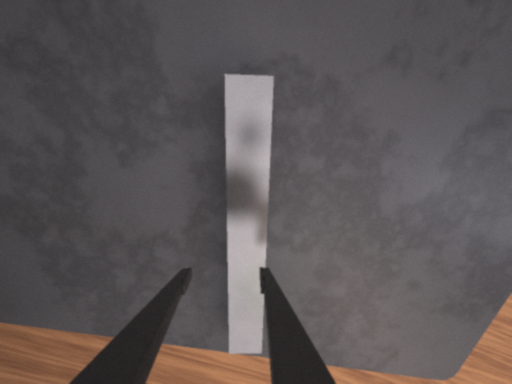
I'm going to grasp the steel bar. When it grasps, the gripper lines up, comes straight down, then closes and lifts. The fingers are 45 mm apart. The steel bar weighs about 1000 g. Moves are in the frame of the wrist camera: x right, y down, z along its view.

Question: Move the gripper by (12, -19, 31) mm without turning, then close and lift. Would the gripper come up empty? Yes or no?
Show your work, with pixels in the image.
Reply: Open fingertips: (219, 233) and (273, 233)
Their height above the table: 5 mm
Way in: clear.
The fingers overlap it by 15 mm from their tips.
Width at the pads: 29 mm
Once gripped, the pads press on it head-on.
Weight: about 1000 g
Center of mass: (247, 236), 0 mm horizontally from the middle of where it's gripped
The pads can hold that.
Answer: No
